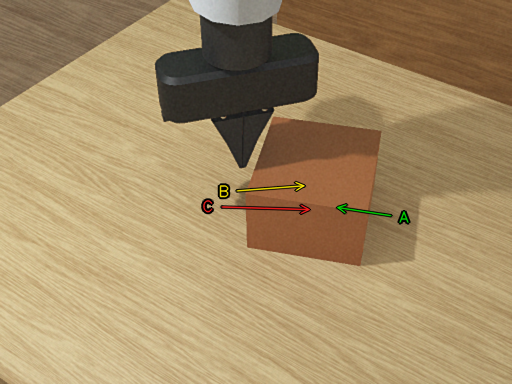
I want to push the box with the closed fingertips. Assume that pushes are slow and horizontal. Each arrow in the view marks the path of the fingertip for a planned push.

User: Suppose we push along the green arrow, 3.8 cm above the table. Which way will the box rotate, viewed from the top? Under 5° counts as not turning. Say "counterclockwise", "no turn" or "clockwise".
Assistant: clockwise
